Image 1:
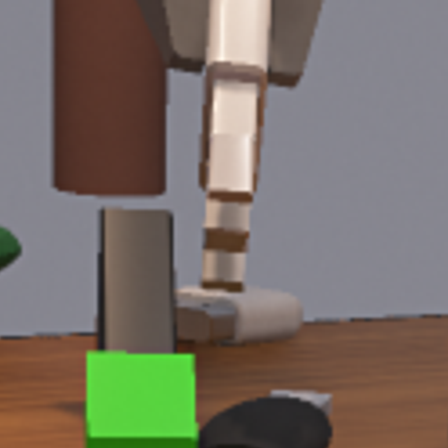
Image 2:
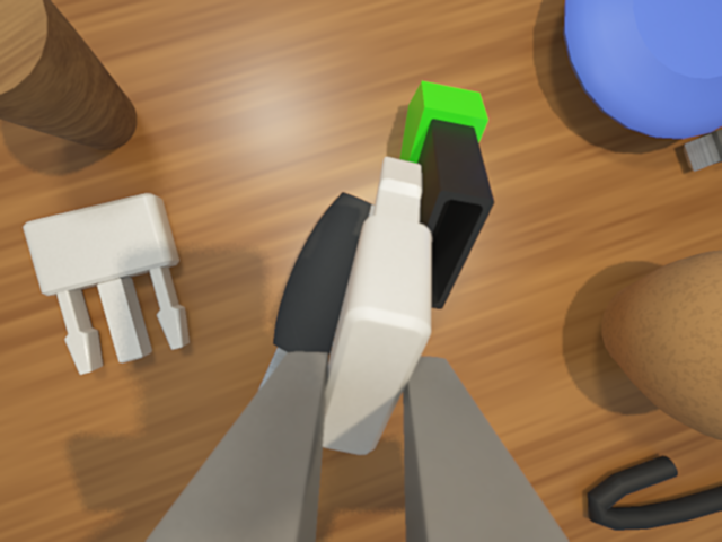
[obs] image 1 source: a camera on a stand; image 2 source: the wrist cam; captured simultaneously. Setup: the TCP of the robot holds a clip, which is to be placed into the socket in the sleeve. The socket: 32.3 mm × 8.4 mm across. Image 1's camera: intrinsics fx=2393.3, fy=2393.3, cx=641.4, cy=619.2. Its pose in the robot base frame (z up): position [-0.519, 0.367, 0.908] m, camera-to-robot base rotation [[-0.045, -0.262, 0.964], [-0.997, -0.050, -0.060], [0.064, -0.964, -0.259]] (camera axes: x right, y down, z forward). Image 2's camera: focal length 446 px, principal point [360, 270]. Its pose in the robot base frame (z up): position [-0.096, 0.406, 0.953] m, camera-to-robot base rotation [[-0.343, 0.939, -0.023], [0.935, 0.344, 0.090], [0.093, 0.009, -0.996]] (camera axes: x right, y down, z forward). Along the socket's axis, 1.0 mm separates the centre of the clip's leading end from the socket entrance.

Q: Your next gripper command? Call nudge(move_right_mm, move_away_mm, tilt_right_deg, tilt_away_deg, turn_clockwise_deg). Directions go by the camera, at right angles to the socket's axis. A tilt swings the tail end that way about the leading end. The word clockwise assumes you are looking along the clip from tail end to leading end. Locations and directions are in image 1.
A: nudge(-15.6, 7.9, -5, 2, -1)

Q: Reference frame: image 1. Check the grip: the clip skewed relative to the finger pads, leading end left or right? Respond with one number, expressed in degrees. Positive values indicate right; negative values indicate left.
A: -5

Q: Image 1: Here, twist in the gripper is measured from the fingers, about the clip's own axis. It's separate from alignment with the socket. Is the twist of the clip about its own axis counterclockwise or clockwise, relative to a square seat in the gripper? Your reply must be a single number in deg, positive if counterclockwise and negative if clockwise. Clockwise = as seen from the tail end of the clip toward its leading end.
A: -10
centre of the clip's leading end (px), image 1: [225, 242]
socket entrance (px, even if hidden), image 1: [133, 276]
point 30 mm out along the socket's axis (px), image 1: [130, 141]
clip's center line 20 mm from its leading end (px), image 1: [231, 148]
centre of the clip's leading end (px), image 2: [385, 219]
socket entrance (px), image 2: [441, 257]
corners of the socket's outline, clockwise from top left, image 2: [445, 198], [485, 205], [437, 304], [406, 299]
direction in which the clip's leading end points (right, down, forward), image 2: [0.12, -0.67, 0.73]
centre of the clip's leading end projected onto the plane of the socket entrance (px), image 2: [385, 216]
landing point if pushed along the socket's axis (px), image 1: [226, 247]

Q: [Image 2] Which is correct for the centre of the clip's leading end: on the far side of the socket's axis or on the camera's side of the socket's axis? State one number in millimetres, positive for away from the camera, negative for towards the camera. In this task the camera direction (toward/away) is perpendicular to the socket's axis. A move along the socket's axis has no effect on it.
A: -13.0

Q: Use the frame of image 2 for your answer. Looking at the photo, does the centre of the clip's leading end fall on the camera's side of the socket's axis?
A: yes

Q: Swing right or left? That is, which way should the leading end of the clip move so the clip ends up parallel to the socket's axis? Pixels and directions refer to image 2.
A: left

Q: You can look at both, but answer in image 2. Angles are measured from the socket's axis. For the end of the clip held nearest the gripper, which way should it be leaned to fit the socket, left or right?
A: right
